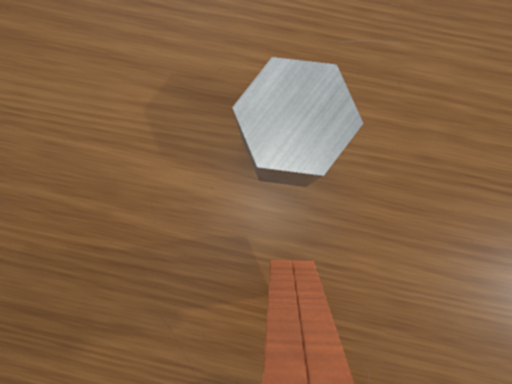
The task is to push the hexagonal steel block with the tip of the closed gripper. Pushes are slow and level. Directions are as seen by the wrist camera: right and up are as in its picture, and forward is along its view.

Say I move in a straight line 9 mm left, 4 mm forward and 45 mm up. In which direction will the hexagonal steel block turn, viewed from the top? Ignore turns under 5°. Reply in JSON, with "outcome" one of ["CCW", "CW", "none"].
{"outcome": "CW"}

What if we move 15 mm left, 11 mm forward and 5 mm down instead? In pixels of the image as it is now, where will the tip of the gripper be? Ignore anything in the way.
(247, 291)

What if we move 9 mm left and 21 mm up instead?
(263, 226)

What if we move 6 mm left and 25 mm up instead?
(273, 215)
